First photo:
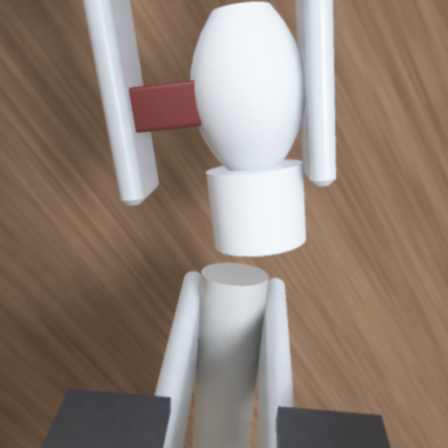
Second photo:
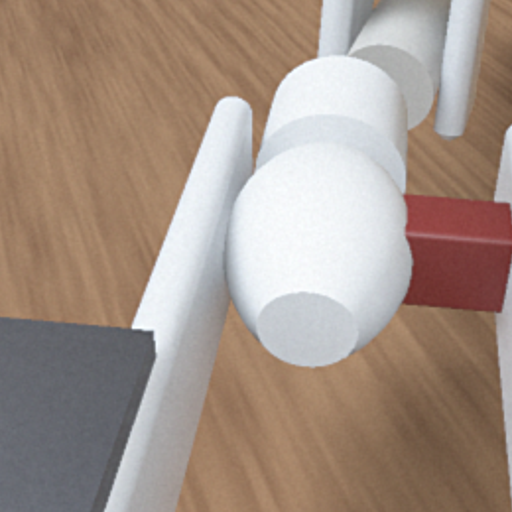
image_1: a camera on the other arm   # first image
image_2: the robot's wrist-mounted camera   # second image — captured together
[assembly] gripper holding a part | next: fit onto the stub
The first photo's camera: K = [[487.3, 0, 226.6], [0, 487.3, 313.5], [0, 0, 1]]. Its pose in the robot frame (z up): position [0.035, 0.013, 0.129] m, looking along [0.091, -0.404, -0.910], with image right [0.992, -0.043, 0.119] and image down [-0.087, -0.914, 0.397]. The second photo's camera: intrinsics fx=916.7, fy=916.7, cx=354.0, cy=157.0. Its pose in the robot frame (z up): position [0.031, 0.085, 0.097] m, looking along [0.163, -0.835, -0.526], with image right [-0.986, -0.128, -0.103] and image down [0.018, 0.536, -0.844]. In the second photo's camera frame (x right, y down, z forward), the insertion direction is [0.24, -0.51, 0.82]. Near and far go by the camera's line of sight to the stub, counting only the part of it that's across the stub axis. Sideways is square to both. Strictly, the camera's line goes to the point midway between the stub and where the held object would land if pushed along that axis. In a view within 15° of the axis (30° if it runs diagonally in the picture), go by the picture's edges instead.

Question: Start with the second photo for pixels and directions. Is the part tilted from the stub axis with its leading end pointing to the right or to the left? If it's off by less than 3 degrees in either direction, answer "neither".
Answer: left
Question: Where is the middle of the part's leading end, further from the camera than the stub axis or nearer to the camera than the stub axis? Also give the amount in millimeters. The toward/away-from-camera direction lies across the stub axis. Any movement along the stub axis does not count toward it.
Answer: further, 2.7 mm
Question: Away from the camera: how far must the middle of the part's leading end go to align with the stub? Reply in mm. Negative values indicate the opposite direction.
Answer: -2.7
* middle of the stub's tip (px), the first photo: x=235, y=273
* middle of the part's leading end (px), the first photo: x=260, y=243
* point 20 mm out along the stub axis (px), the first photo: x=244, y=164
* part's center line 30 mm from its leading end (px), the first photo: x=245, y=65
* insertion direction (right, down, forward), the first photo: [-0.07, 0.91, 0.41]
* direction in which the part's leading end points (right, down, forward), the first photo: [0.11, 0.91, 0.40]
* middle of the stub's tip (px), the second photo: x=384, y=90
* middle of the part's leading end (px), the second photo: x=340, y=116
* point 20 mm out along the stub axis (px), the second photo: x=345, y=172
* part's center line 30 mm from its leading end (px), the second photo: x=315, y=273
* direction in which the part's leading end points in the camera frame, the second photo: [0.07, -0.55, 0.84]
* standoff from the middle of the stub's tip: 5.9 mm
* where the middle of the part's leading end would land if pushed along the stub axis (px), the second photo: x=351, y=94
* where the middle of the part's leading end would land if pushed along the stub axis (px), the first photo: x=257, y=273
